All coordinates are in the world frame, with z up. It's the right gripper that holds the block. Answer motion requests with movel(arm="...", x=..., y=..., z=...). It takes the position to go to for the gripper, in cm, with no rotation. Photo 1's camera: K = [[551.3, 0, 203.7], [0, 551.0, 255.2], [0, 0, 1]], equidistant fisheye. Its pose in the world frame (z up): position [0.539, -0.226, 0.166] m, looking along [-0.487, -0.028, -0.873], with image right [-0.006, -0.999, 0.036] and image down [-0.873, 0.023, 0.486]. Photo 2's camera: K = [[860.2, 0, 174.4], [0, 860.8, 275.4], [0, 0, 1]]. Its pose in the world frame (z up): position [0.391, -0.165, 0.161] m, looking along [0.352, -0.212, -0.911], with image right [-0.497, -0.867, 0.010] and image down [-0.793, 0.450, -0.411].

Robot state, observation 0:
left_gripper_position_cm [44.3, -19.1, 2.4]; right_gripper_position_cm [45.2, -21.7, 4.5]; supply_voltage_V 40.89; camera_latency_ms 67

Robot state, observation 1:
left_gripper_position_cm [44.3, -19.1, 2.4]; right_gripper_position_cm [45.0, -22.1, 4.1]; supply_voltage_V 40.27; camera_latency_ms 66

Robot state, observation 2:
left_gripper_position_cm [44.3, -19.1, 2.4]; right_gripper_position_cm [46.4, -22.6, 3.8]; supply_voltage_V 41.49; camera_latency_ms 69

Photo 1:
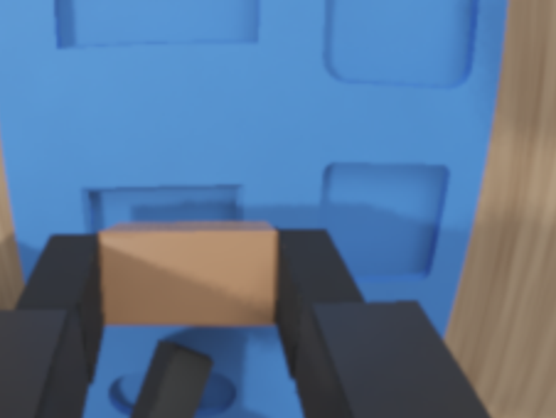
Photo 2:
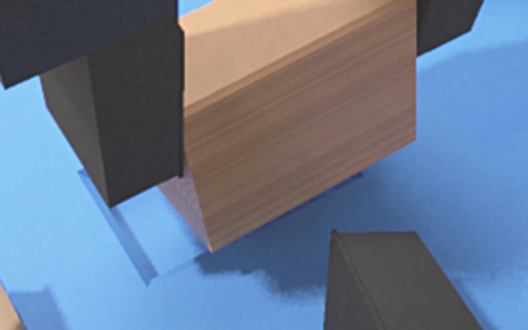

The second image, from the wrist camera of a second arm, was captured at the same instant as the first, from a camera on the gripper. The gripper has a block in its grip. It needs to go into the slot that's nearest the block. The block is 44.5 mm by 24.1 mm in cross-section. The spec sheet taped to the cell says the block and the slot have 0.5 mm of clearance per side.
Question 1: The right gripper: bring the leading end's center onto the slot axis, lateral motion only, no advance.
movel(arm="right", x=47.1, y=-21.7, z=3.8)
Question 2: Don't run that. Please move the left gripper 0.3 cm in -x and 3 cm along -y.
movel(arm="left", x=44.0, y=-22.1, z=2.4)
